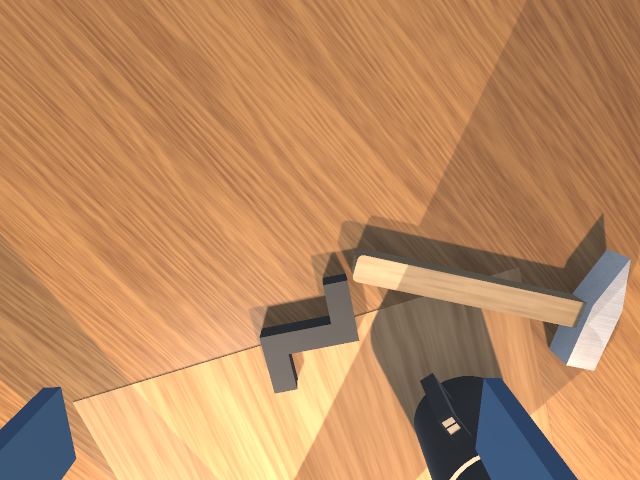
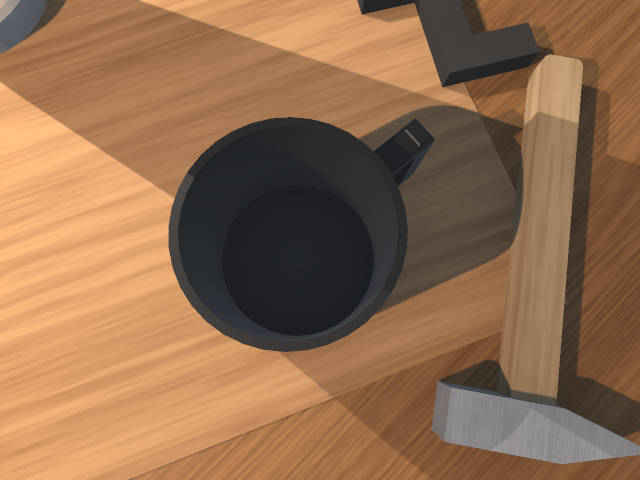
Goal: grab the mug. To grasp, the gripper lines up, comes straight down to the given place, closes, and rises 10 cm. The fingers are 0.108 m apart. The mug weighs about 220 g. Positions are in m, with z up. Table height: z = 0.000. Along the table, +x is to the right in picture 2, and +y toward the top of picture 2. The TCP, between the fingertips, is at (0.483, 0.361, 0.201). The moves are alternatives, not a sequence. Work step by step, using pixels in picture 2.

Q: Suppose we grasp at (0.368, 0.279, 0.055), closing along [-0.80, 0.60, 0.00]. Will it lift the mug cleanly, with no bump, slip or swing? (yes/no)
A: Open fingertips: (307, 21) and (510, 158)
Their height above the table: 0.055 m
Way in: clear.
Between the pads: nothing. They close 0.003 m to the side of it.
Answer: no

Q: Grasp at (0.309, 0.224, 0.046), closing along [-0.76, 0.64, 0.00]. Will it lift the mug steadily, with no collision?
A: Open fingertips: (180, 139) and (368, 295)
Their height above the table: 0.046 m
Way in: a finger hits the mug at (374, 298).
Answer: No.

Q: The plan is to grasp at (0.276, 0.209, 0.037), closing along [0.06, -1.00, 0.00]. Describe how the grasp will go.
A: Open fingertips: (199, 137) and (201, 375)
Their height above the table: 0.037 m
Way in: clear.
The fingers overlap it by 0.041 m from their tips.
They meet a corner or a slope.
That's too steep for friction to hold.
Answer: It slips out as the fingers close.

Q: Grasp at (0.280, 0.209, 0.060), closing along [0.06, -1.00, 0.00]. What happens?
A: Open fingertips: (192, 116) and (193, 382)
Their height above the table: 0.060 m
Way in: clear.
The fingers overlap it by 0.018 m from their tips.
They meet a corner or a slope.
That's too steep for friction to hold.
Answer: It slips out as the fingers close.
